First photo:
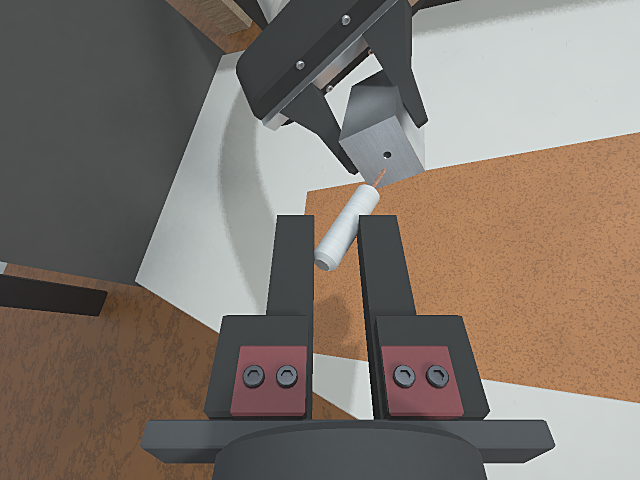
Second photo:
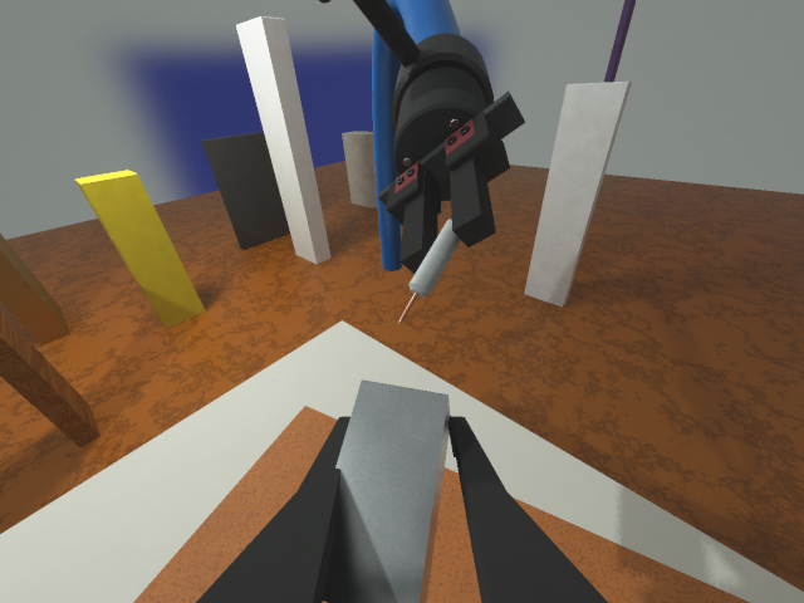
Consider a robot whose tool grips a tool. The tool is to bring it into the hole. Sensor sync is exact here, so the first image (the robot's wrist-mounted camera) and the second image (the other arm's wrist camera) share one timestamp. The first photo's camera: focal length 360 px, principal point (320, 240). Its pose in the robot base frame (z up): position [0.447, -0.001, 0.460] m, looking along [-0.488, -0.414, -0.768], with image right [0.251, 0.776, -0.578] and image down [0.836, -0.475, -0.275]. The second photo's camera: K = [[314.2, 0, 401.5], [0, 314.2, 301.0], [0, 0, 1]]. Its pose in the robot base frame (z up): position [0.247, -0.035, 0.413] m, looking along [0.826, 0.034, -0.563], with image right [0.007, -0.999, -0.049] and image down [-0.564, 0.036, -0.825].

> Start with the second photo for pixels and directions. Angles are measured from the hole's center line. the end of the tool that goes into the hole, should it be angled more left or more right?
right
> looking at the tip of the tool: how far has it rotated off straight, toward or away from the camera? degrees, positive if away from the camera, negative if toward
+12°
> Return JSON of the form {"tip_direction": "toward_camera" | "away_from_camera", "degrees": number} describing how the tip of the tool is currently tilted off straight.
{"tip_direction": "away_from_camera", "degrees": 12}
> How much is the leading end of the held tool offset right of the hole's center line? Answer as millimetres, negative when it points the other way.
-9.2
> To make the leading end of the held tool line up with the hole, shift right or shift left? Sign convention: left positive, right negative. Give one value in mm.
-9.2
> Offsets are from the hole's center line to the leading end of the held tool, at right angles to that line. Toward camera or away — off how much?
10.0 mm toward the camera.
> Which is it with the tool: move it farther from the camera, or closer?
Move it farther from the camera, 10.0 mm.
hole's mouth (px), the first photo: (387, 155)
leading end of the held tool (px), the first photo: (385, 167)
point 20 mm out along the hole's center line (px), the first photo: (385, 180)
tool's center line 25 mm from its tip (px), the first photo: (361, 205)
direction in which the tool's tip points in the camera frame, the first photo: [0.49, -0.71, 0.51]
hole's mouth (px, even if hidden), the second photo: (403, 400)
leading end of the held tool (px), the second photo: (398, 324)
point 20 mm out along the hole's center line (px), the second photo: (413, 355)
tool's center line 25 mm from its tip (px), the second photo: (426, 277)
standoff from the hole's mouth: 27.6 mm
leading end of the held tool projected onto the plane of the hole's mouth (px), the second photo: (382, 388)
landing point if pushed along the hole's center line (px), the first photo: (389, 131)
